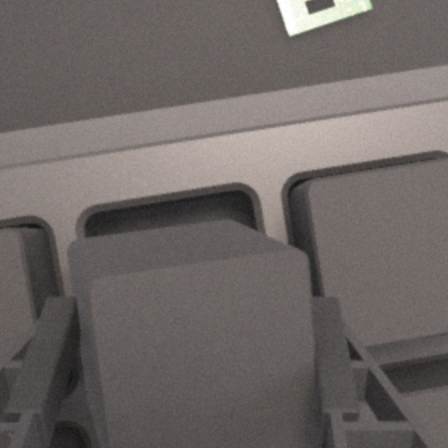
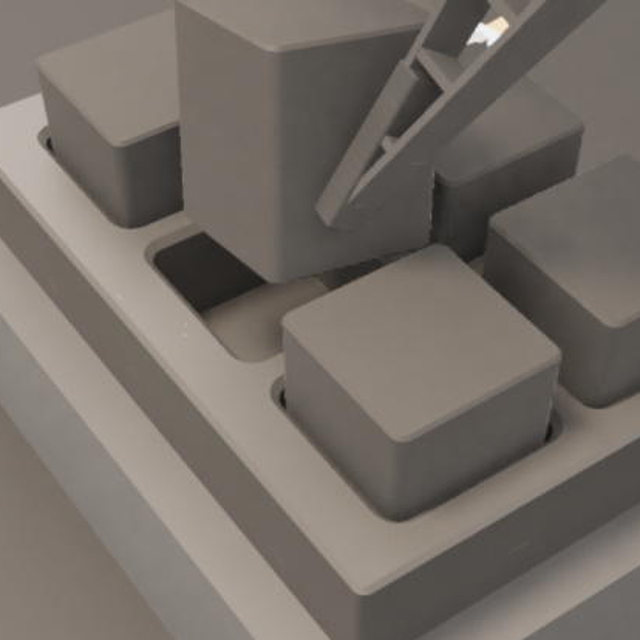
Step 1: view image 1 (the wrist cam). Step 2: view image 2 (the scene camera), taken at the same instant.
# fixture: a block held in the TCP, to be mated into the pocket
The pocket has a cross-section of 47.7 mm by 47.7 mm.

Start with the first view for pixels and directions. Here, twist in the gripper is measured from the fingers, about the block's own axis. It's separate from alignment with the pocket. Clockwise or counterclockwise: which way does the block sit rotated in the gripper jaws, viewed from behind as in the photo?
Counterclockwise
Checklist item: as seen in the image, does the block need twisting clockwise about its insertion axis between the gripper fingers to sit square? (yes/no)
Yes
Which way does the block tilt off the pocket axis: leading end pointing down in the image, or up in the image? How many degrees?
Up, 8°
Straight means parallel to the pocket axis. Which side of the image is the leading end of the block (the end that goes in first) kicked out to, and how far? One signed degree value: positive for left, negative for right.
13°
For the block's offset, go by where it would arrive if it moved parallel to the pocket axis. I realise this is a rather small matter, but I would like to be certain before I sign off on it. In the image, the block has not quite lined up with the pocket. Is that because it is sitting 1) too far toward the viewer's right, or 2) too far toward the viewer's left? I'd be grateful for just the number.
2
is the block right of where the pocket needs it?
no
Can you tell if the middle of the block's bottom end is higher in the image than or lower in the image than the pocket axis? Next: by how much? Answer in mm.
Lower, 6.2 mm
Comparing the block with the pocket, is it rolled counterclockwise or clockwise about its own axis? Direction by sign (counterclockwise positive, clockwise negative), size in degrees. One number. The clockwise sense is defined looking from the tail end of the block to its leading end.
-3
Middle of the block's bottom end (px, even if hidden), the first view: (163, 312)
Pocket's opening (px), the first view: (180, 285)
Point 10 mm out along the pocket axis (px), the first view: (179, 288)
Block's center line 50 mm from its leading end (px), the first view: (210, 371)
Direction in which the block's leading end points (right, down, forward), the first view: [-0.30, -0.17, 0.94]
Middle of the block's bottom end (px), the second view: (305, 230)
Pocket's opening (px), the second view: (276, 266)
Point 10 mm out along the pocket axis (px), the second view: (275, 234)
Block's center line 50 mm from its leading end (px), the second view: (307, 13)
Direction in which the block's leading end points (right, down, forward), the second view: [-0.04, 0.79, 0.62]
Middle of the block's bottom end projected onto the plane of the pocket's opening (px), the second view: (306, 269)
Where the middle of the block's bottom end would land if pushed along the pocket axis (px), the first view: (165, 307)
